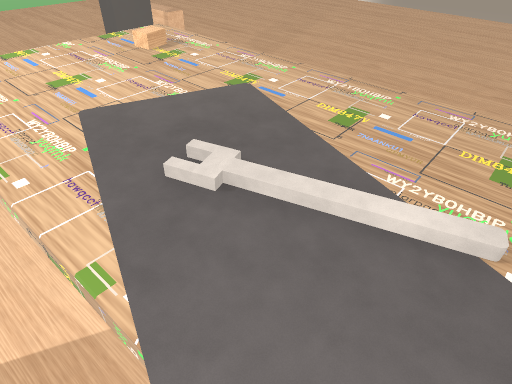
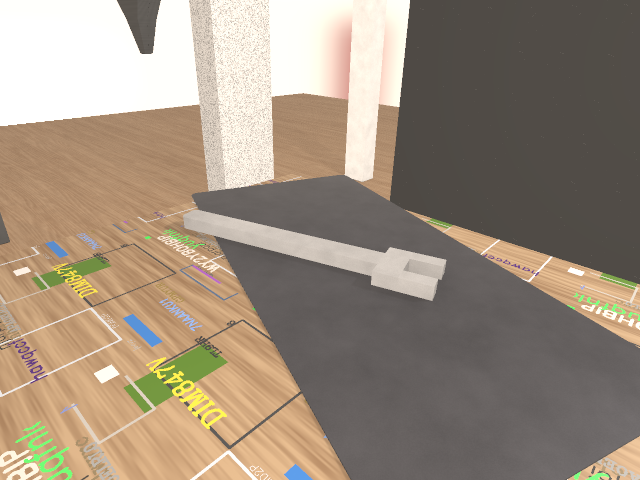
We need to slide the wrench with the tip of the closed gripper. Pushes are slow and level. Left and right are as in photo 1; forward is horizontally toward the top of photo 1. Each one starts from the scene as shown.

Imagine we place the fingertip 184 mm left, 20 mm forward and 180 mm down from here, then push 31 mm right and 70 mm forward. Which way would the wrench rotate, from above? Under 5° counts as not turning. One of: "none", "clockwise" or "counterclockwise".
counterclockwise

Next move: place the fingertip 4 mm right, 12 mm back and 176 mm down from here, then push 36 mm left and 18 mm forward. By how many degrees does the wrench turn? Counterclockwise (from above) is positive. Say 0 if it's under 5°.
0

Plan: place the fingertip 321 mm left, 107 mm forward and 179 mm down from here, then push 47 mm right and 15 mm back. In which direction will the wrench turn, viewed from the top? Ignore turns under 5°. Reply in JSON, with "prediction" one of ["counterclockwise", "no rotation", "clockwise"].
{"prediction": "no rotation"}

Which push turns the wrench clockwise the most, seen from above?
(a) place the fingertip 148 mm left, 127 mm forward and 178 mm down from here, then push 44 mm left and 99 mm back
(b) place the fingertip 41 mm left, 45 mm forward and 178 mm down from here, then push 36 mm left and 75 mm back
(b)

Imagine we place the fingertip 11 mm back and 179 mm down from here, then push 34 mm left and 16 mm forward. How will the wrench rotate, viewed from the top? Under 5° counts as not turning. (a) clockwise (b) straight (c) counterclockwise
b
